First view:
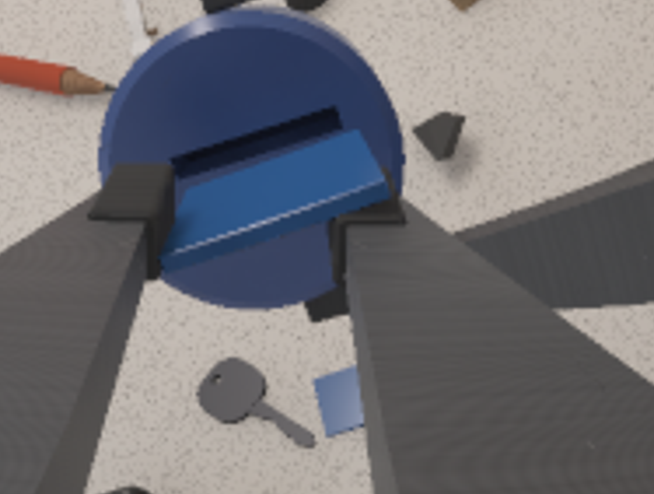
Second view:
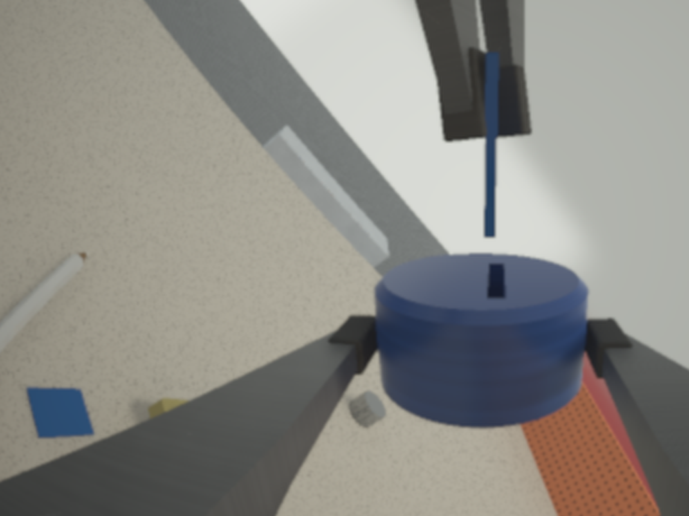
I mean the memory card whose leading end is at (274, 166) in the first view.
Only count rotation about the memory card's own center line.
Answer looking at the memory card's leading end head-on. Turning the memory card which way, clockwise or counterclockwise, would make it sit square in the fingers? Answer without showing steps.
counterclockwise
